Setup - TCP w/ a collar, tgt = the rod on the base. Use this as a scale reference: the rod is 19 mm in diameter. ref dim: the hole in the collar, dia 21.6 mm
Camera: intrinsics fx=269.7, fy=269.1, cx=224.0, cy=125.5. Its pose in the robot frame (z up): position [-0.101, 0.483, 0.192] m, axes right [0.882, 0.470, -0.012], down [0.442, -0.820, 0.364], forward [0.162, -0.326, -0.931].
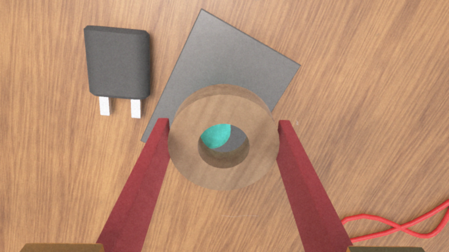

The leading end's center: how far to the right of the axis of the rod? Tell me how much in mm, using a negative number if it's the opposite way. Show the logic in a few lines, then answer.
Leading end at [223, 132], rod at [210, 131]
Gap along the axis ≈ 3.7 mm
Pushed straight on, it lands at [223, 129]
Its miss has a component of 12.8 px right
Scale that way ≈ 2.13 px/mm
Offset = 12.8 / 2.13 = 6.0 mm
Answer: 6.0

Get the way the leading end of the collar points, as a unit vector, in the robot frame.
[-0.06, 0.08, -1.00]

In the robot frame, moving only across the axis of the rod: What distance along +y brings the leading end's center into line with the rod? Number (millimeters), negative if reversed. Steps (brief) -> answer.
Move right ≈ -6.0 mm, along [0.93, 0.38, 0.00]
Move to the far side ≈ 2.1 mm, along [0.38, -0.93, 0.00]
y: -6.0 × 0.38 + 2.1 × -0.93 = -4.2 mm
Answer: -4.2

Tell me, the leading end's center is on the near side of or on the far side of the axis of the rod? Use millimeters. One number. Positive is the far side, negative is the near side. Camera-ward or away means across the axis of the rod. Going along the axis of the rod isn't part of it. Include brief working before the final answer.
Leading end at [223, 132], rod at [210, 131]
Gap along the axis ≈ 3.7 mm
Pushed straight on, it lands at [223, 129]
Its miss has a component of 4.1 px to the near side
Scale that way ≈ 1.96 px/mm
Offset = 4.1 / 1.96 = 2.1 mm
Answer: -2.1

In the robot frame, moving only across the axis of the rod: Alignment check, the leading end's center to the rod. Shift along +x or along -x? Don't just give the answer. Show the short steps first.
Move right ≈ -6.0 mm, along [0.93, 0.38, 0.00]
Move to the far side ≈ 2.1 mm, along [0.38, -0.93, 0.00]
x: -6.0 × 0.93 + 2.1 × 0.38 = -4.8 mm
Answer: -x

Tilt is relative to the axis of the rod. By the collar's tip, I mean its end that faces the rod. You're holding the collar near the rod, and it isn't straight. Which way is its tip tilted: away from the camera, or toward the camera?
toward

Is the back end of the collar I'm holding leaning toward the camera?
No.

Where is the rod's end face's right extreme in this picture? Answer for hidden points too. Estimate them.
[226, 133]

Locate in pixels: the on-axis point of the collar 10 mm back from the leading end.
[223, 143]

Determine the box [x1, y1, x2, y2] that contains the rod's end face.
[193, 116, 226, 146]

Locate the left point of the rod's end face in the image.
[193, 130]

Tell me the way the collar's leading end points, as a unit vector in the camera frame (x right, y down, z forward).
[-0.01, -0.45, 0.89]

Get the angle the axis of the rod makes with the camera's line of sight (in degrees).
23°

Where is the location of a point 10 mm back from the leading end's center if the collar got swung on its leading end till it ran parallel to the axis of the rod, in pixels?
[223, 141]
